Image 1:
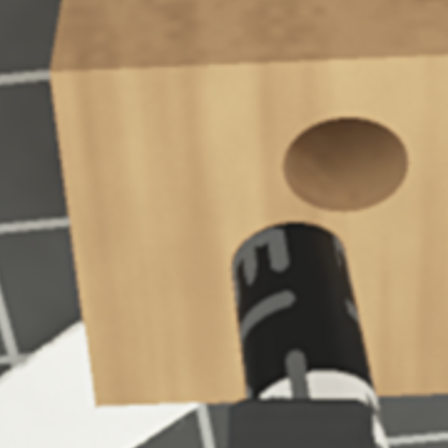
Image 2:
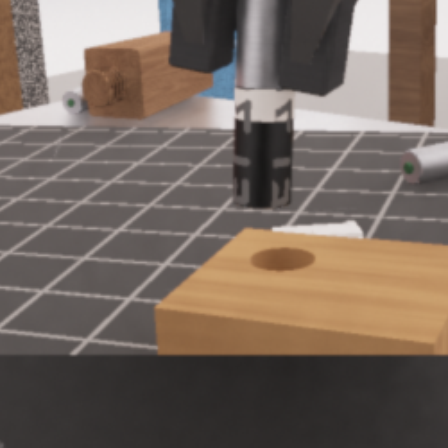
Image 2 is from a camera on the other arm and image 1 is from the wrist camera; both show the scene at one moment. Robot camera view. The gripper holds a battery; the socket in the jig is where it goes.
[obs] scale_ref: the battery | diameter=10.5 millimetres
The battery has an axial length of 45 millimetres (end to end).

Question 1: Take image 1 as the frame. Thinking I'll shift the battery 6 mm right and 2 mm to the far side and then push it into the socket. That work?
No. Swing the battery's back end 5 degrees left and 2 degrees to the near side, pivoting on its tip. Then make that move, and slide it straight in.
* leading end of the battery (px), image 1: (288, 259)
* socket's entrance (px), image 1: (345, 165)
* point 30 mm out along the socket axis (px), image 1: (375, 436)
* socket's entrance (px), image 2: (282, 259)
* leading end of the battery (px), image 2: (261, 203)
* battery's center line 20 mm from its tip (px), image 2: (265, 92)
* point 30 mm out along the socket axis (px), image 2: (277, 102)
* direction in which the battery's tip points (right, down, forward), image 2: [0.00, 0.96, 0.26]
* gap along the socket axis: 13 mm
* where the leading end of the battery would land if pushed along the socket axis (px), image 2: (264, 269)
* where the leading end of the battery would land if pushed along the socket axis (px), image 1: (282, 157)

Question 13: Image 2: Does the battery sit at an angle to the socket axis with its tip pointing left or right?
left

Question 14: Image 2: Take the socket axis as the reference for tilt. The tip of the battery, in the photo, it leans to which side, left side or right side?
left
